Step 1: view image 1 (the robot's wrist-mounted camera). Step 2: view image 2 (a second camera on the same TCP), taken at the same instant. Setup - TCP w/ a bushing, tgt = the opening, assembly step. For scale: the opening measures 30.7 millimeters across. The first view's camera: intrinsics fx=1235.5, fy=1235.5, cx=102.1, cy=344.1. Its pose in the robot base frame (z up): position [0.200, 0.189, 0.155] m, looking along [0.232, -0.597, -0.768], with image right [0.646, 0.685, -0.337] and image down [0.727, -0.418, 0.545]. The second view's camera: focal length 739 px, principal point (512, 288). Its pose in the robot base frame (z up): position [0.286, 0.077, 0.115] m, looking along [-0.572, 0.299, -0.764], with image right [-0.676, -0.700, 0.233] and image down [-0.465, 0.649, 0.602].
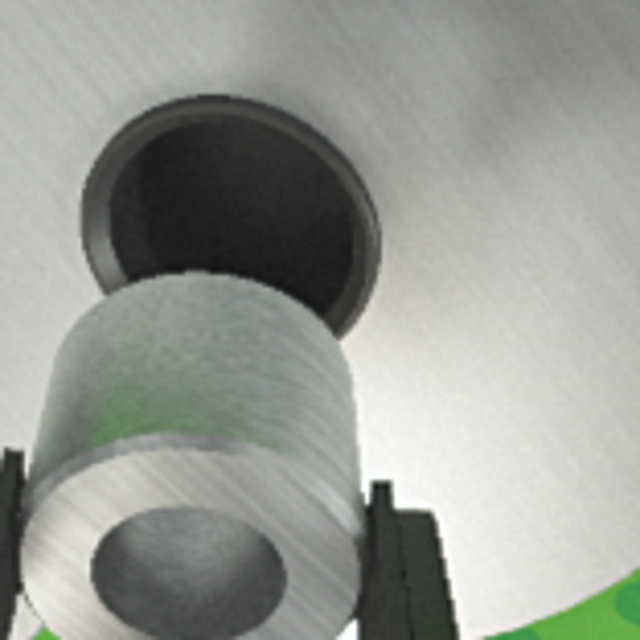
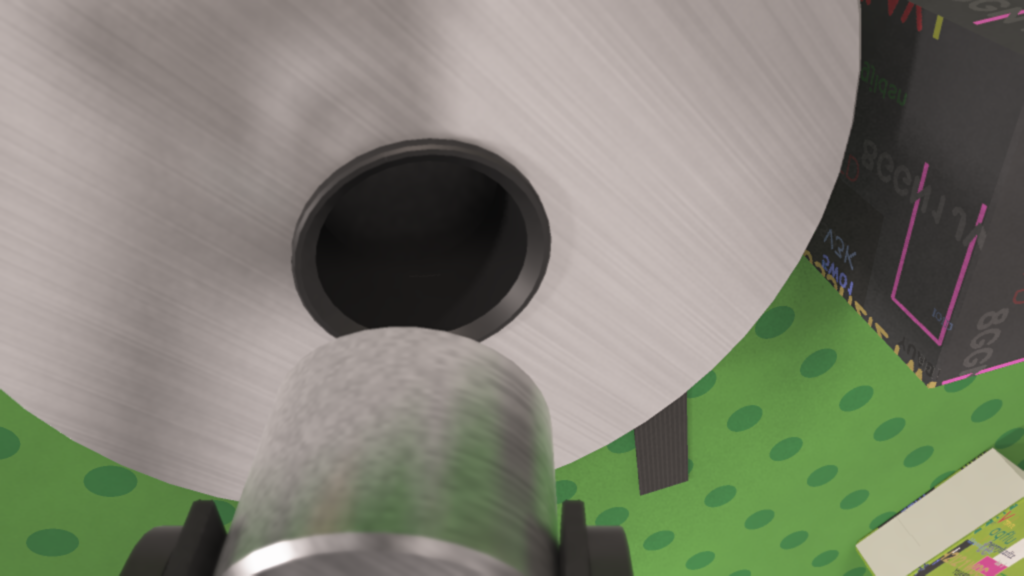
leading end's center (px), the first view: (200, 401)
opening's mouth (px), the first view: (222, 247)
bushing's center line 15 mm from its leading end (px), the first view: (192, 505)
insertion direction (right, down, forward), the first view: [0.34, -0.54, 0.77]
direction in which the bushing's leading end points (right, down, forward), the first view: [0.11, -0.59, 0.80]
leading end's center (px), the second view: (414, 432)
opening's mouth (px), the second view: (427, 264)
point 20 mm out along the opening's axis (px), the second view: (450, 359)
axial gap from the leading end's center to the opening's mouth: 30 mm
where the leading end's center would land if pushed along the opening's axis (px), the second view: (386, 271)
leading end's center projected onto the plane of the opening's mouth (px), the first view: (270, 254)

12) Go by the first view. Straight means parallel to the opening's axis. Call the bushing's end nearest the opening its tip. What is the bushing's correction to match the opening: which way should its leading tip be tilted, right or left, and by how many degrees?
Right, 13 degrees

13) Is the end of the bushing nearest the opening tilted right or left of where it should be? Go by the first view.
left

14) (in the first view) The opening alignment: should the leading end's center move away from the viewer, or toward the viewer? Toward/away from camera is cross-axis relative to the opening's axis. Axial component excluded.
away
